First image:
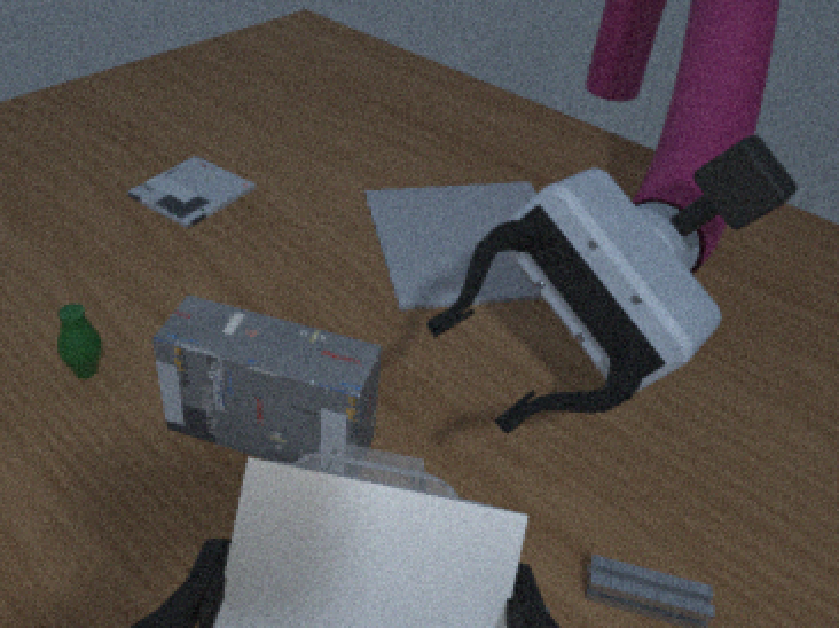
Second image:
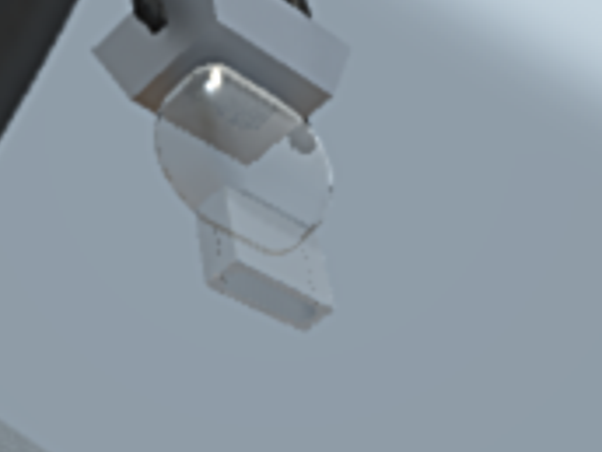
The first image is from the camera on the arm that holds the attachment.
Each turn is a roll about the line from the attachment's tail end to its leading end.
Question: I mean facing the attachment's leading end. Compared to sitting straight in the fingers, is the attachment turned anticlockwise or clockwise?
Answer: Anticlockwise
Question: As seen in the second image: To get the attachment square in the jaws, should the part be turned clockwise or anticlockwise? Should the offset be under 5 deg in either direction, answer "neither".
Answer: Clockwise
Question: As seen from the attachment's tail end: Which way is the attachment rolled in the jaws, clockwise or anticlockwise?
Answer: Clockwise
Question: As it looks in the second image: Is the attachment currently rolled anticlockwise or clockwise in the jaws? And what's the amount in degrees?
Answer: Anticlockwise, 7 deg
